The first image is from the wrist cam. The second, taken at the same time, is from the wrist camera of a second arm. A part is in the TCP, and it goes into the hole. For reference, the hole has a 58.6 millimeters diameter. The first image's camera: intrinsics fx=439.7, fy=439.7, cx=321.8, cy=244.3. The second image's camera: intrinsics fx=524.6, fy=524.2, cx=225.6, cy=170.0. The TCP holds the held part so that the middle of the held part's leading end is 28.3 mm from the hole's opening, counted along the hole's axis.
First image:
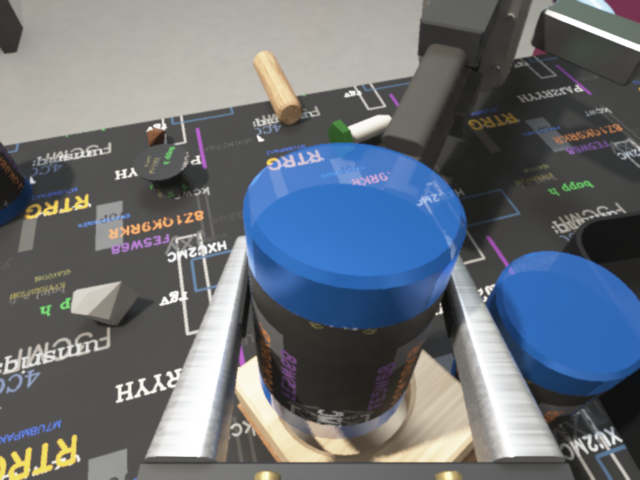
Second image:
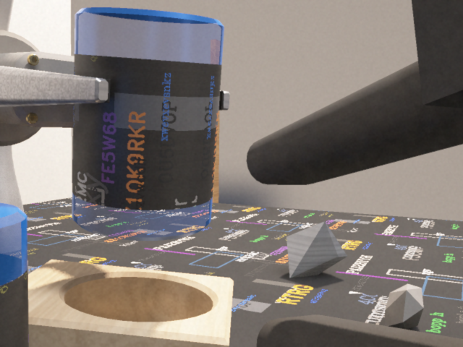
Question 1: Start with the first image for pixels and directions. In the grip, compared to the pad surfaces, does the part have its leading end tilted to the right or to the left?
Left
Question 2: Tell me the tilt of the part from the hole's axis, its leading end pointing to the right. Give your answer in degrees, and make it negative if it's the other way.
-6
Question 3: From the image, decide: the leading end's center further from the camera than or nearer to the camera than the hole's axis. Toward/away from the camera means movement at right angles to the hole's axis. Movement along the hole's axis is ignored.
Nearer
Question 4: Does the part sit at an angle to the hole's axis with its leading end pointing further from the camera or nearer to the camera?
Nearer
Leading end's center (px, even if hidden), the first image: (333, 366)
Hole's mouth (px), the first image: (343, 381)
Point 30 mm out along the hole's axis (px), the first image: (341, 347)
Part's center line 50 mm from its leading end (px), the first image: (344, 279)
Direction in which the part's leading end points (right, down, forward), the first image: [-0.05, 0.71, 0.70]
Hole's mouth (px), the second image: (140, 293)
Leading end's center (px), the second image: (142, 219)
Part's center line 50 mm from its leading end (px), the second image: (148, 97)
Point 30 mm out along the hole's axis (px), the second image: (147, 219)
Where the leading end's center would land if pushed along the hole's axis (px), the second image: (136, 287)
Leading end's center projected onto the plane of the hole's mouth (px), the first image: (335, 397)
